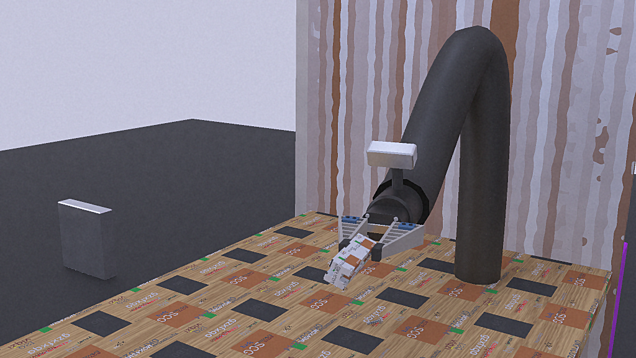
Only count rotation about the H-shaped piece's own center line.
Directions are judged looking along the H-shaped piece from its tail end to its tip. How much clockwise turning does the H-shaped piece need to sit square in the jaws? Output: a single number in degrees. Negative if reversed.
+20.9
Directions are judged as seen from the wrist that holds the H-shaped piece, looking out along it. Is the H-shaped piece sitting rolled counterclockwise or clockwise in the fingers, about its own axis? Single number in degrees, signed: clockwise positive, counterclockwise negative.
-20.9
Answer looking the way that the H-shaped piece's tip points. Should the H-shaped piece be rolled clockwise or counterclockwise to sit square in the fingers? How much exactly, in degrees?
clockwise, 20.9 degrees
